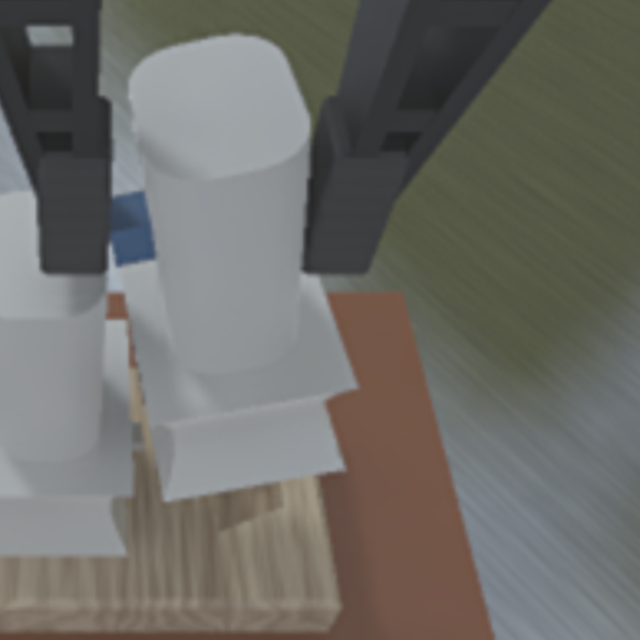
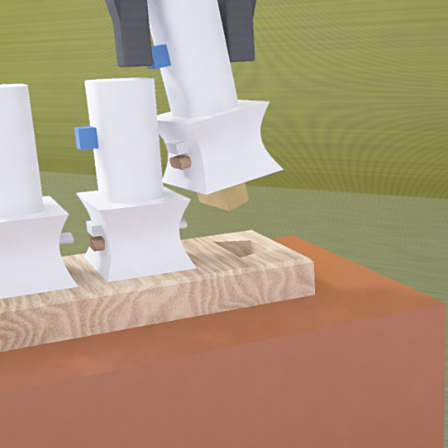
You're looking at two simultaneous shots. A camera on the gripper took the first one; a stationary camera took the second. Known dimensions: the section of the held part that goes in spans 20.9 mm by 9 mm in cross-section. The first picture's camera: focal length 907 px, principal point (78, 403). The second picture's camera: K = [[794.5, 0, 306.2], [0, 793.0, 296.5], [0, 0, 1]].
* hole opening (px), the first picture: (245, 468)
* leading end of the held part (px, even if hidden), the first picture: (231, 421)
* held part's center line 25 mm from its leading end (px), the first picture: (226, 323)
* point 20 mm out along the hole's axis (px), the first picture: (264, 402)
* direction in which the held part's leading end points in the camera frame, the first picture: [0.17, 0.55, 0.82]
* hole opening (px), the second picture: (242, 247)
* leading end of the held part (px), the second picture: (226, 202)
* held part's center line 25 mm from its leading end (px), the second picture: (208, 122)
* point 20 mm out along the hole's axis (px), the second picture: (238, 184)
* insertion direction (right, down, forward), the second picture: [0.04, 0.95, 0.30]
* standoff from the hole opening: 14.9 mm
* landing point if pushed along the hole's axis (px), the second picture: (229, 249)
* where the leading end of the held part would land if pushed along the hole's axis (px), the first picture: (219, 469)
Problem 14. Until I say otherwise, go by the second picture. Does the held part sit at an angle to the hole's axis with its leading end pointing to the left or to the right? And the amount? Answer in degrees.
9° right
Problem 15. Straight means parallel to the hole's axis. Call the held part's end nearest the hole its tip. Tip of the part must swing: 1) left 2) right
1
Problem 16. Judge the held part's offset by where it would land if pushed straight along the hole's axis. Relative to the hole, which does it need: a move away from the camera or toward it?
away
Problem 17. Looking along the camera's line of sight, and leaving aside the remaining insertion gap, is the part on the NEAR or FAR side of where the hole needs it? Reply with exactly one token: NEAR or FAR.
NEAR
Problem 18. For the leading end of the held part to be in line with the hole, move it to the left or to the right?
right
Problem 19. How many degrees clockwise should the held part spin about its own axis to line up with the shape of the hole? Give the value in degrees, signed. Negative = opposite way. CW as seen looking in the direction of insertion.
6
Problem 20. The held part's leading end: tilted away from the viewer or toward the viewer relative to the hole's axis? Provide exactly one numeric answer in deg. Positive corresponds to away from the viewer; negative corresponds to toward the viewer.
4
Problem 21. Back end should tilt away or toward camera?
away
